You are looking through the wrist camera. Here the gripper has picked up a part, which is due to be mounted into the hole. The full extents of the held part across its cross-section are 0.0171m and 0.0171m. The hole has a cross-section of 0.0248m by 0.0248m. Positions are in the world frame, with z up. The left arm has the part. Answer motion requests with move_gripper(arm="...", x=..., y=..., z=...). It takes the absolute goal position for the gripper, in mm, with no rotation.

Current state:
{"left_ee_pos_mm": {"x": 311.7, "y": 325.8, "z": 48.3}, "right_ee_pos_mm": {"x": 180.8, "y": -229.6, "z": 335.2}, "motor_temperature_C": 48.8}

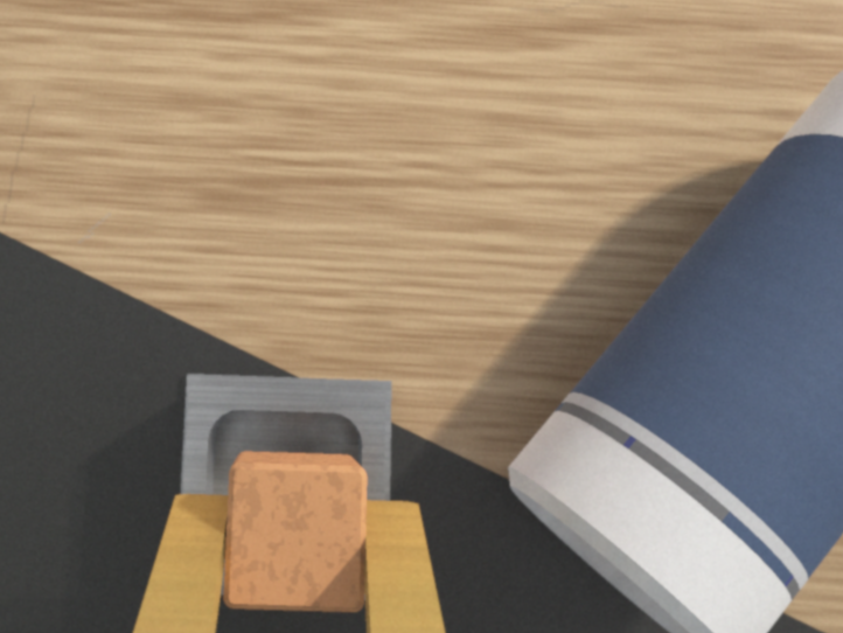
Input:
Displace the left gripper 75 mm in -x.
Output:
move_gripper(arm="left", x=236.7, y=325.8, z=48.3)
